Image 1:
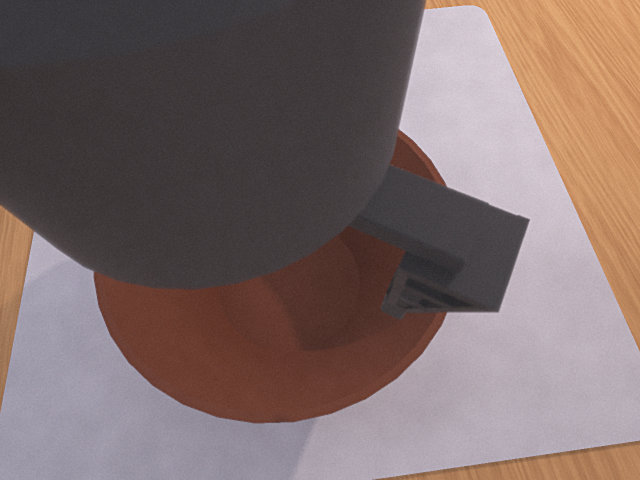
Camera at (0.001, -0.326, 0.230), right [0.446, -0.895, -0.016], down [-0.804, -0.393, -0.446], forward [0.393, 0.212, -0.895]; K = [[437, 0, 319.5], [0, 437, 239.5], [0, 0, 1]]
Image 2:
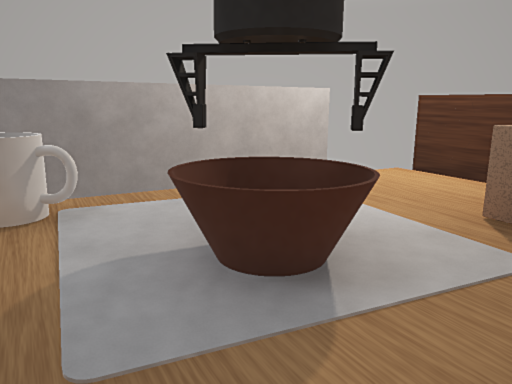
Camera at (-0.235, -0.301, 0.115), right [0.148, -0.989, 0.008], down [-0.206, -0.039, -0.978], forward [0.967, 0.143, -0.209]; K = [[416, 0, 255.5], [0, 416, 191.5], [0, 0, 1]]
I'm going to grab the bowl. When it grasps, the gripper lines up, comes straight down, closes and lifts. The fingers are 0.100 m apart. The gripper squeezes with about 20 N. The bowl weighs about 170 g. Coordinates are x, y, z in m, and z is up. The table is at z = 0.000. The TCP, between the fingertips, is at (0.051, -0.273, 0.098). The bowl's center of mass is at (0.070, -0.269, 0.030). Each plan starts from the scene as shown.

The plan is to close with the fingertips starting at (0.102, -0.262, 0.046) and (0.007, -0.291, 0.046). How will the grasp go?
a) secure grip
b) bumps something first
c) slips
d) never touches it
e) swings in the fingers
b

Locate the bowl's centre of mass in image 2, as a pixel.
(272, 217)

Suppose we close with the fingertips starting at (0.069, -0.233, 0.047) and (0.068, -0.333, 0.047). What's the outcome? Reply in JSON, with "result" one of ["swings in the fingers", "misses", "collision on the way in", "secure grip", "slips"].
{"result": "collision on the way in"}

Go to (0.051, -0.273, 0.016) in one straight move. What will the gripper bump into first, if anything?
The bowl

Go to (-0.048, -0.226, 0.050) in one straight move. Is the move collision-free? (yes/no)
yes

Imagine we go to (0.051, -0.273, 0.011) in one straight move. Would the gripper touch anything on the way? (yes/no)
yes

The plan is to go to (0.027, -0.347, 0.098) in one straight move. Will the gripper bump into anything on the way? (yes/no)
no

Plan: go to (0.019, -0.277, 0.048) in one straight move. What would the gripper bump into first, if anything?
The bowl
